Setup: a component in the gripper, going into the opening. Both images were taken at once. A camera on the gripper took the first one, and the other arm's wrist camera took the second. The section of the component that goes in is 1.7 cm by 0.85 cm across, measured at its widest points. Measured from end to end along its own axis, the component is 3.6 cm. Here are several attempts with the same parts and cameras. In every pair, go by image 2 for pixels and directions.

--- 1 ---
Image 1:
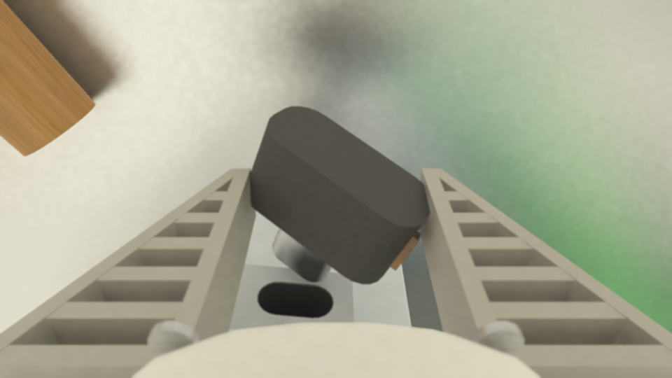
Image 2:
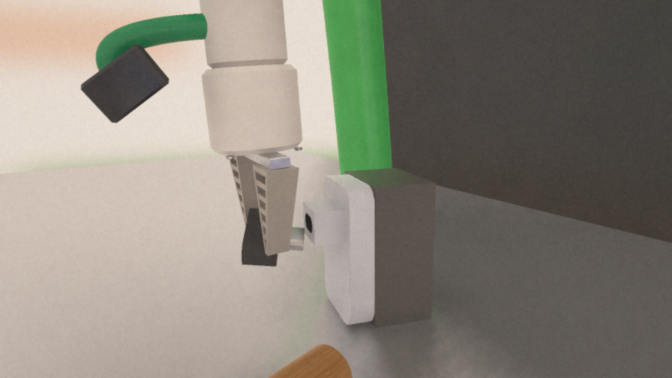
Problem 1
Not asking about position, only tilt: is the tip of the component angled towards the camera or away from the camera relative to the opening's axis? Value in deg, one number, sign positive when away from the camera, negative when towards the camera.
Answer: -12
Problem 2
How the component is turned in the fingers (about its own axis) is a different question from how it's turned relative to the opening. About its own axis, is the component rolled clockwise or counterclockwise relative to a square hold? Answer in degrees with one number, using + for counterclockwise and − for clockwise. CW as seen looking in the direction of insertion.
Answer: -30
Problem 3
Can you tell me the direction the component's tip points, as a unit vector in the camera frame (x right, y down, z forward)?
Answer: [1.00, 0.07, 0.06]
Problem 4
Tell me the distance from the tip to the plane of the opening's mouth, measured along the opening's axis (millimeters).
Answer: 3.4

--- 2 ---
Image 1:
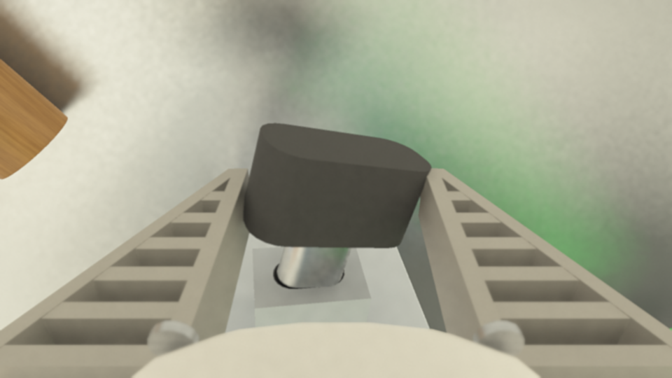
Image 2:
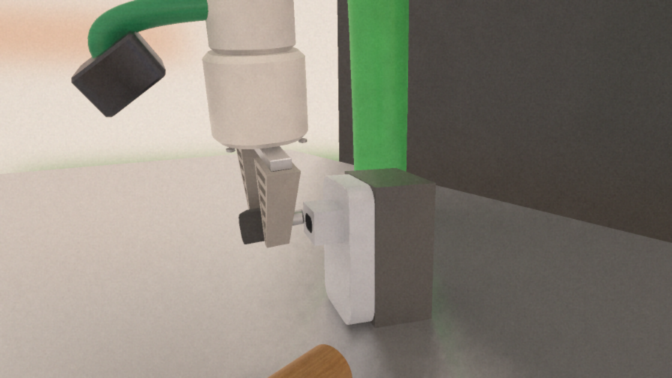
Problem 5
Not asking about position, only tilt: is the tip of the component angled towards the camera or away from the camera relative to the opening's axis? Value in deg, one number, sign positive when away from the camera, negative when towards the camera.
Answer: -15
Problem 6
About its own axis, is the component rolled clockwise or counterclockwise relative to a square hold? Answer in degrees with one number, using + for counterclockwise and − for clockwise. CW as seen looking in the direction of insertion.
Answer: 23
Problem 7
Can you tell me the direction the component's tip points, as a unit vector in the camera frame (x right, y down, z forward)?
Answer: [0.98, -0.18, 0.02]
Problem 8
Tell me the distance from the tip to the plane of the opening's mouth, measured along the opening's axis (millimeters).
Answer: 3.7
